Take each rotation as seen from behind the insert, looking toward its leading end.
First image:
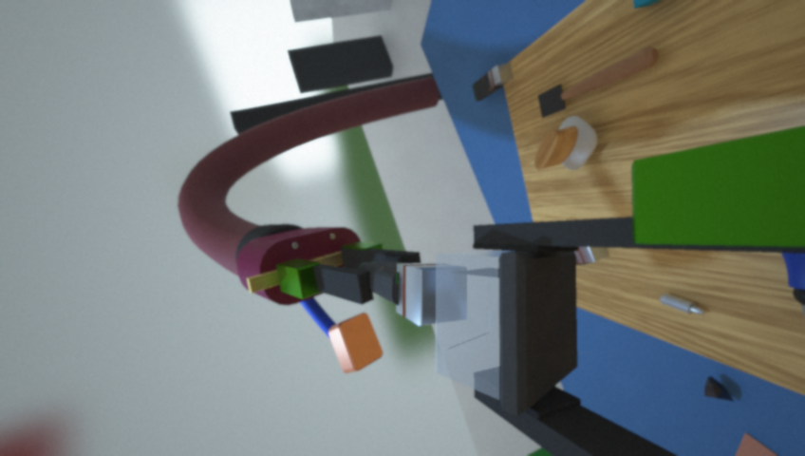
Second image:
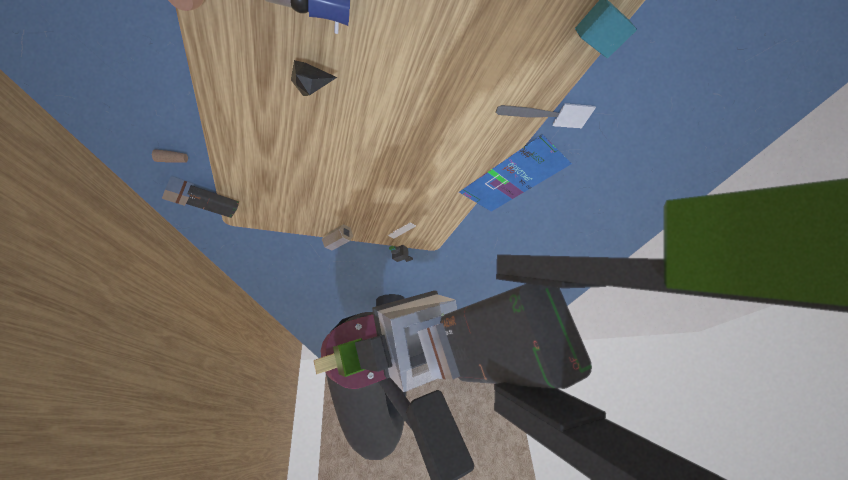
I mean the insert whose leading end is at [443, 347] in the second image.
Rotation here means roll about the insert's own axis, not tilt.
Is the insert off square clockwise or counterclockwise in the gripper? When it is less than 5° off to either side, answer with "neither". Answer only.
counterclockwise

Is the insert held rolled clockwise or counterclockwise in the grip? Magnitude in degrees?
counterclockwise, 13.6°
